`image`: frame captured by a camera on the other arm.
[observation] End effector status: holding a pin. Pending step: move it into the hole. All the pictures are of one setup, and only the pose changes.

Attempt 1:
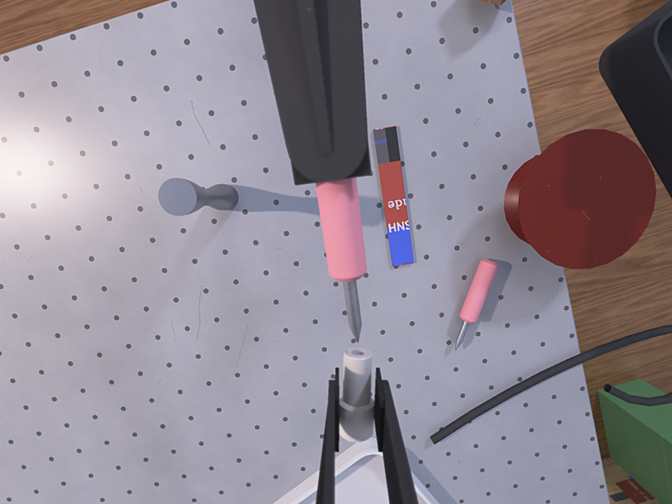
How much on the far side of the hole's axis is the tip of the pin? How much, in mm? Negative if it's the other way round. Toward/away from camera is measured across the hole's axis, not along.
-3.7
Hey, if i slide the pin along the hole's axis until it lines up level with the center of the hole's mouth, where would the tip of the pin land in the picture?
(357, 356)
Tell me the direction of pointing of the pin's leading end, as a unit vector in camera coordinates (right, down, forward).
[0.14, 0.96, 0.26]

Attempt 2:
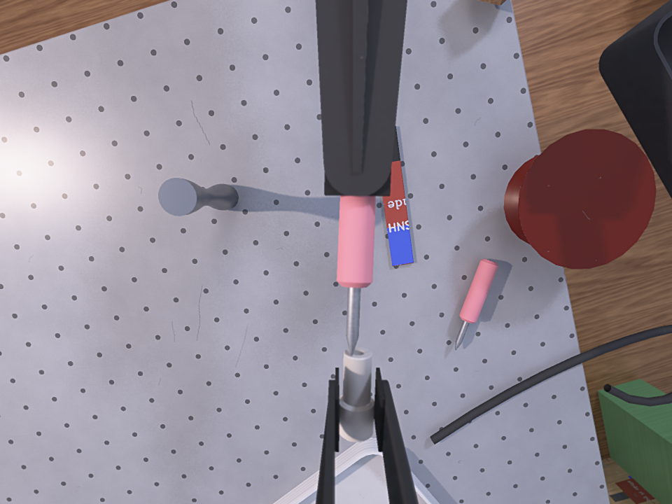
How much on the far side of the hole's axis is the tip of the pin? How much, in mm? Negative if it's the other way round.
-3.7
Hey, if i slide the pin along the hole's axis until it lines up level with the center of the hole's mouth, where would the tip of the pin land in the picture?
(351, 356)
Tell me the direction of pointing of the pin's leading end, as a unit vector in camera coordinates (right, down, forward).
[-0.04, 1.00, -0.01]

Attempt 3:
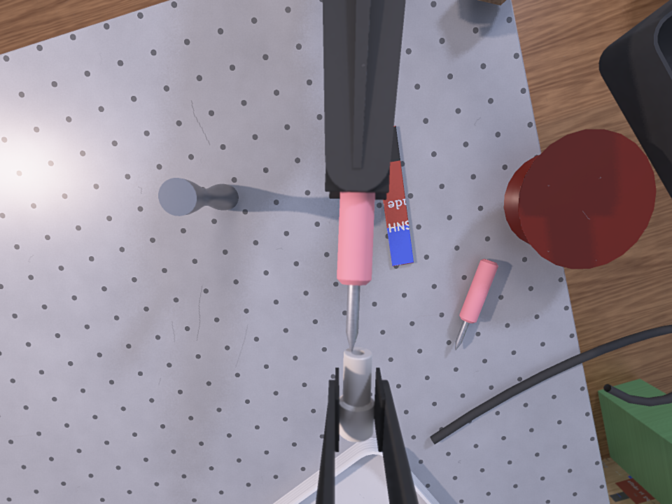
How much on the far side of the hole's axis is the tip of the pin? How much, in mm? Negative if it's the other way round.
0.2
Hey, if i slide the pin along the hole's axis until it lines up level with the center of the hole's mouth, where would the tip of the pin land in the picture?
(351, 351)
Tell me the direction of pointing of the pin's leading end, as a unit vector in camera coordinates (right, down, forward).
[-0.04, 1.00, -0.01]

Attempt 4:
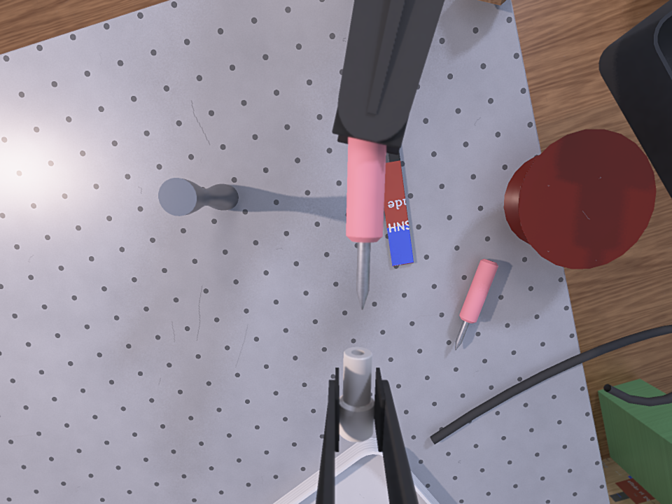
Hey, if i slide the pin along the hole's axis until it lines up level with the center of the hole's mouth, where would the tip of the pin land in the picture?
(360, 352)
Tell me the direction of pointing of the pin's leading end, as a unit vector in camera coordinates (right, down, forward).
[-0.02, 0.99, 0.14]

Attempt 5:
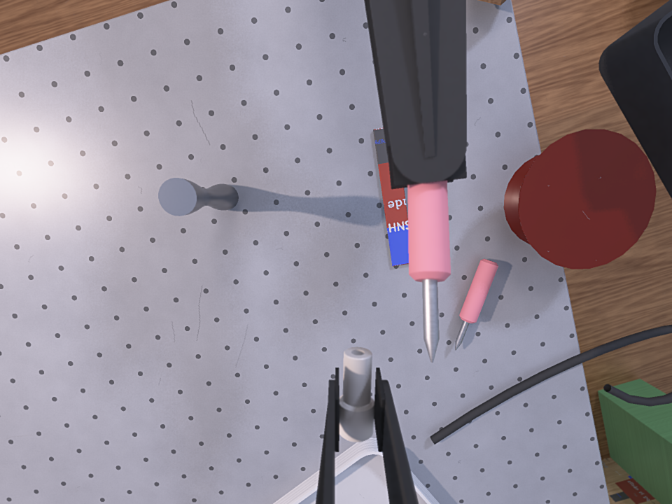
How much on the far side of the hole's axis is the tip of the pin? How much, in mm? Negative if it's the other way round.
-19.7
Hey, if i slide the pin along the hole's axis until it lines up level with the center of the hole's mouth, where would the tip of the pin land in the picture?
(430, 385)
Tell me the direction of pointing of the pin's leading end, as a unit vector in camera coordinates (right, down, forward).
[-0.03, 0.97, -0.22]

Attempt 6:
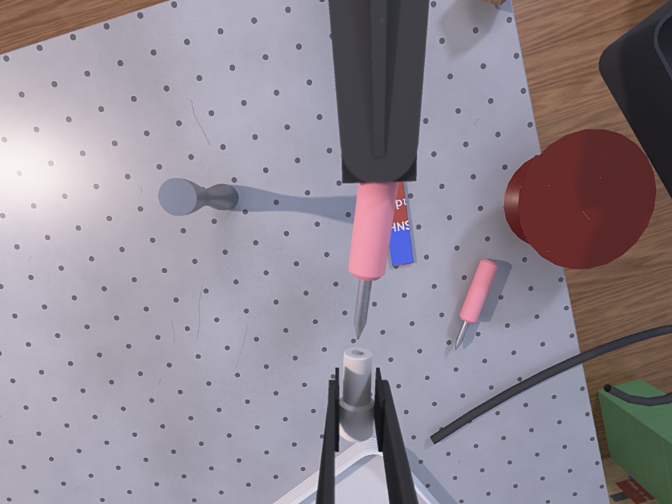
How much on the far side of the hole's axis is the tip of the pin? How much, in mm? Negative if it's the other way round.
1.4
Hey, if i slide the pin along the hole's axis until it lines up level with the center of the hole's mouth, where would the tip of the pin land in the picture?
(357, 350)
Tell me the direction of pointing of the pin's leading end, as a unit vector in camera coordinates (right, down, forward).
[-0.10, 0.96, 0.26]

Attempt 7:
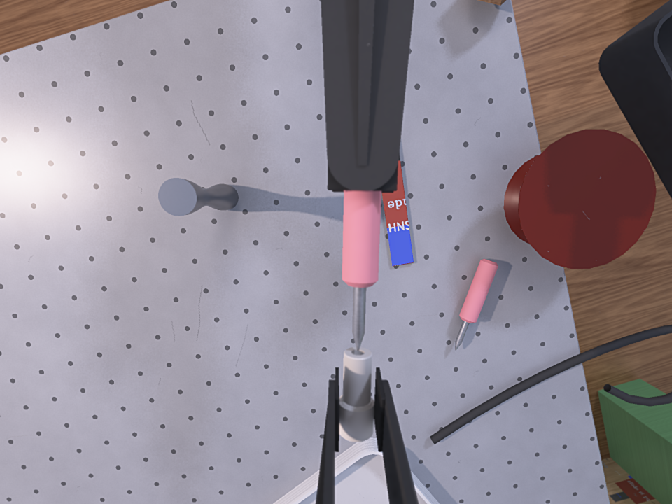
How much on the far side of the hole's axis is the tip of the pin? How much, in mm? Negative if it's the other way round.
0.0
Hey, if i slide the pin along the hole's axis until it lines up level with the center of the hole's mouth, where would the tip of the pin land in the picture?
(358, 352)
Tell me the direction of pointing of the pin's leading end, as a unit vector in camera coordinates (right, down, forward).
[-0.02, 0.99, 0.14]

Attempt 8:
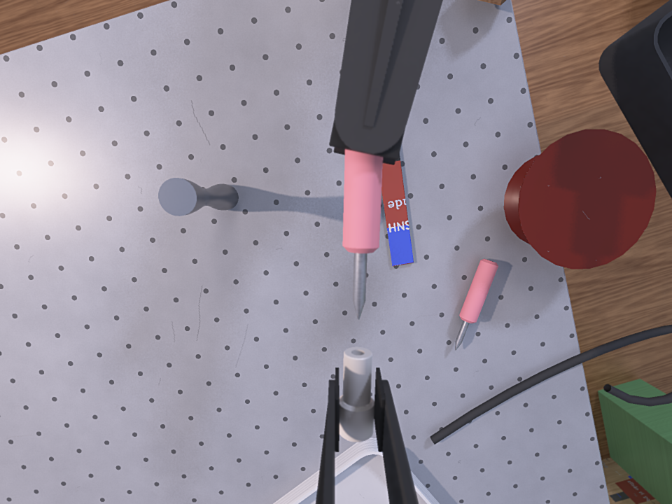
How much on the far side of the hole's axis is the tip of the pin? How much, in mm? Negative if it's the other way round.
0.0
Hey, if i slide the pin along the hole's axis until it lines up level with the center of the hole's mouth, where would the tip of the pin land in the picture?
(357, 352)
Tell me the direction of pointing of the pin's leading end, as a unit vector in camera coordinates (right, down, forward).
[-0.02, 0.99, 0.14]
